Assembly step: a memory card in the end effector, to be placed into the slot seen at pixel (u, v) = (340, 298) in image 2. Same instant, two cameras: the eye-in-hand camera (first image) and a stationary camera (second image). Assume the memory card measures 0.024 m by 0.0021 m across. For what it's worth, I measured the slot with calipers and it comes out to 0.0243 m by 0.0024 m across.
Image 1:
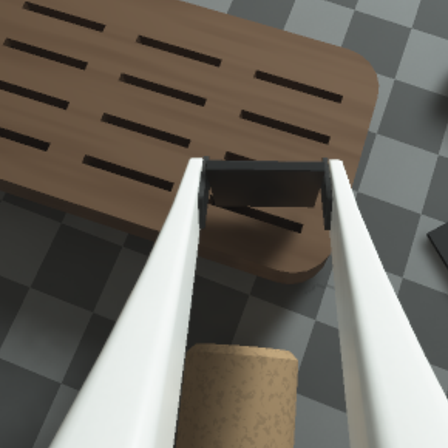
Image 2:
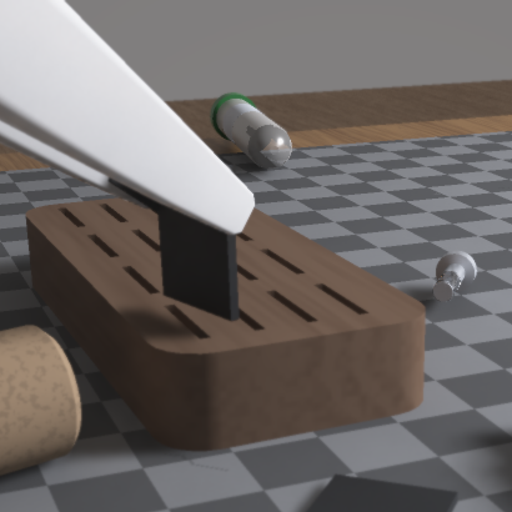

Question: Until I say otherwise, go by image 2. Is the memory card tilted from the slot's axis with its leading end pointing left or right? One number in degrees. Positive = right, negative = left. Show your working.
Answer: Leading end at (200, 307)
10 mm back along its center line: (197, 262)
If it were straight, that would be at (198, 261)
The difference has a component of 0.4 px left
At about 4.83 px/mm, that's 0.4 / 4.83 = 0.1 mm
Its tail end leans asin(0.1 / 10) = 1° that way, so its leading end points right
=> +1
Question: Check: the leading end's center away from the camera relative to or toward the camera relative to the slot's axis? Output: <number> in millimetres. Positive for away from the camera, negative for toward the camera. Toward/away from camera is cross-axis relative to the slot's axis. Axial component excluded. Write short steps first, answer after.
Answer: Image 2: leading end at (200, 307), slot at (340, 298)
Image 1: leading end at (264, 202), slot at (298, 86)
Let g be the gap along the axis, d the offset away from image 2's camera, and s the offset to the right in image 2
s ≈ -30.5 mm
In image 2 it looks -1.9 mm out along the axis: 0.95 g + 0.3 d + 0.02 s = -1.9
In image 1 it looks -4.7 mm across the axis (right is positive): -0.84 d + 0.54 s = -4.7
Solving: g = 3.1 mm, d = -14.0 mm
=> -14.0
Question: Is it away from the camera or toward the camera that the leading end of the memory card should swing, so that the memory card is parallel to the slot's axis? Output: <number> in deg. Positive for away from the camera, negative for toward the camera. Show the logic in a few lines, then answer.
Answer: Leading end at (200, 307)
10 mm back along its center line: (197, 262)
If it were straight, that would be at (198, 261)
The difference has a component of 0.1 px toward the camera
At about 1.34 px/mm, that's 0.1 / 1.34 = 0.1 mm
Its tail end leans asin(0.1 / 10) = 1° that way, so its leading end points away from the camera
=> -1
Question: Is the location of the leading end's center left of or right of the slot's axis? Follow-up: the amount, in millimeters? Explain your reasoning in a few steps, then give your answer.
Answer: Leading end at (200, 307), slot at (340, 298)
Gap along the axis ≈ 3.1 mm
Pushed straight in, it lands at (200, 321)
Its miss has a component of 139.8 px left
Scale that way ≈ 4.58 px/mm
Offset = 139.8 / 4.58 = 30.5 mm
=> Left, 30.5 mm
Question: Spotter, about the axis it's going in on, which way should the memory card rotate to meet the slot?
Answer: Clockwise
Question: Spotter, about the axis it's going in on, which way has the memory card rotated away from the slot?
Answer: Counterclockwise
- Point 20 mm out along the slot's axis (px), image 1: (302, 52)
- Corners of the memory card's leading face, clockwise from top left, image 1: (215, 197), (313, 199), (313, 207), (215, 206)
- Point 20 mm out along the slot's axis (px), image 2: (340, 211)
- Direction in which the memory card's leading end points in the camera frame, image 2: [0.01, 0.93, 0.36]
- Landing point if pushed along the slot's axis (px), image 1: (264, 205)
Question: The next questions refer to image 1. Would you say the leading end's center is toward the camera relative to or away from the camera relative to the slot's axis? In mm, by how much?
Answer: Toward, 33.1 mm
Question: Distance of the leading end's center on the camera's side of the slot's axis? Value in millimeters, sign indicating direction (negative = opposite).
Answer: +33.1
